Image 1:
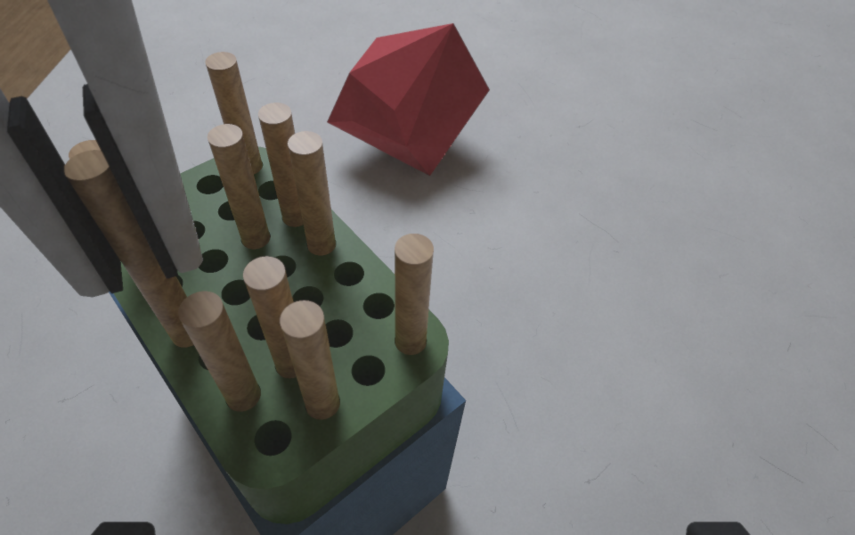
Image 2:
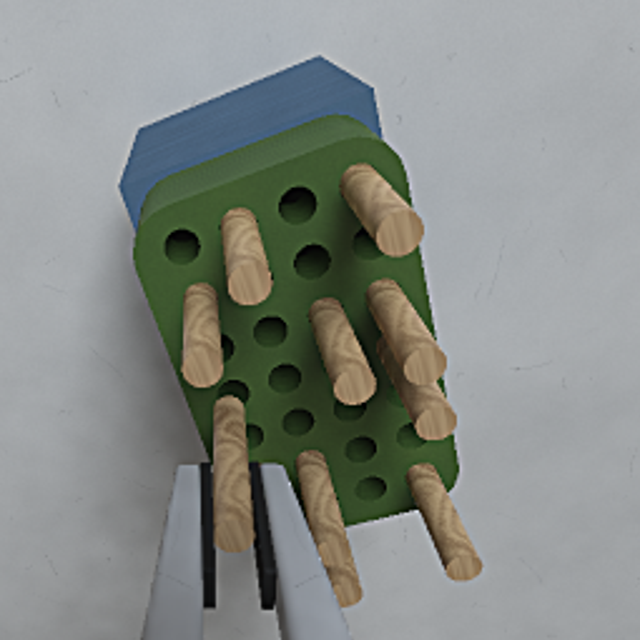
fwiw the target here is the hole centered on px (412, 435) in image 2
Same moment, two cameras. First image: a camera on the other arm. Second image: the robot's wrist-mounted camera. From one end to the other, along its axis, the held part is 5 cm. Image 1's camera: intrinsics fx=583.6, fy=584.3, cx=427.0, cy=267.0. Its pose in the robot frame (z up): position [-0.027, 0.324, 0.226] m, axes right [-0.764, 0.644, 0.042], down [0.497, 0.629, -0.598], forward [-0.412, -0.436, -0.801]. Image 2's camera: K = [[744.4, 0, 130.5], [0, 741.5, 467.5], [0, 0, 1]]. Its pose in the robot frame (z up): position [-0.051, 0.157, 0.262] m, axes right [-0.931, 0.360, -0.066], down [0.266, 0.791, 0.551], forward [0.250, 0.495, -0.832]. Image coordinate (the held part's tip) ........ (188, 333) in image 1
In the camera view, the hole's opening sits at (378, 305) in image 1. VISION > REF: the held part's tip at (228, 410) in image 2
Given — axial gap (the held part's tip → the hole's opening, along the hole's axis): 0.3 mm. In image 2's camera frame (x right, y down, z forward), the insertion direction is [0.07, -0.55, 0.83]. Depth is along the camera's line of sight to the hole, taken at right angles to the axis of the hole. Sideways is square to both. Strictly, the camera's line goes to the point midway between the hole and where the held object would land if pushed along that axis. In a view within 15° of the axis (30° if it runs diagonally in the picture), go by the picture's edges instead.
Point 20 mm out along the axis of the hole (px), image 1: (376, 254)
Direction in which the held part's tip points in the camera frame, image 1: [0.00, 0.63, 0.78]

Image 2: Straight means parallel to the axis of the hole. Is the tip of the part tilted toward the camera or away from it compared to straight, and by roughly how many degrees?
Away from the camera, 3°

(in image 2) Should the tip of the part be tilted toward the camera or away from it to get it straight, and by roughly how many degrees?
Toward the camera, 3°
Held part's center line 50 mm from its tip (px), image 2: (233, 535)
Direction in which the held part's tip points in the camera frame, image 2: [0.09, -0.51, 0.85]

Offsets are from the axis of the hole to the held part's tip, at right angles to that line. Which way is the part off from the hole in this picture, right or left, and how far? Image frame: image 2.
Left, 38 mm

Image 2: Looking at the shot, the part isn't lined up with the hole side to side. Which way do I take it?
Right

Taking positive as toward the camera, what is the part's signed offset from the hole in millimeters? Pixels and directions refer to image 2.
+21 mm
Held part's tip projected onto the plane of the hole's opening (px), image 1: (188, 334)
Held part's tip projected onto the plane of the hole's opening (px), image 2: (228, 409)
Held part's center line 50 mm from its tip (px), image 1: (88, 166)
